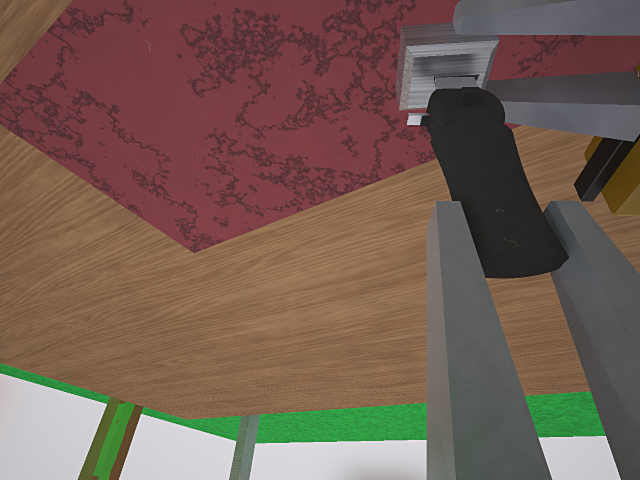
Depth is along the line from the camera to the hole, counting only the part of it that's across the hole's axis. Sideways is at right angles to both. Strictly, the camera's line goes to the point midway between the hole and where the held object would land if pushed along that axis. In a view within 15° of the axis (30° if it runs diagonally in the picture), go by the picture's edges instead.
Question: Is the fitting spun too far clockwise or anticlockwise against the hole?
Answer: clockwise
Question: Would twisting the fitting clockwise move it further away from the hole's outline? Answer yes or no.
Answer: Yes
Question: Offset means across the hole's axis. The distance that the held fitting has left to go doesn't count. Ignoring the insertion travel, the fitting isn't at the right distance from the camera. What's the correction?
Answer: Move it farther from the camera.
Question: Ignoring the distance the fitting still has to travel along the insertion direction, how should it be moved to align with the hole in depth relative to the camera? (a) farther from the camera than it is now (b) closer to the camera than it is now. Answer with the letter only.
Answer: a
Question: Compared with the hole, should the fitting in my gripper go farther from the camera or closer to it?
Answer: It should go farther from the camera.
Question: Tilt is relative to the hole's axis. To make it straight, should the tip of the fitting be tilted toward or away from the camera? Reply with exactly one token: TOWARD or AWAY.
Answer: AWAY
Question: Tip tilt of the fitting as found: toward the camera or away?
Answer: As found, the tip is tilted 2° toward the camera.
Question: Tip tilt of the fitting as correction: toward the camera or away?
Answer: As correction, the tip should be tilted 2° away from the camera.
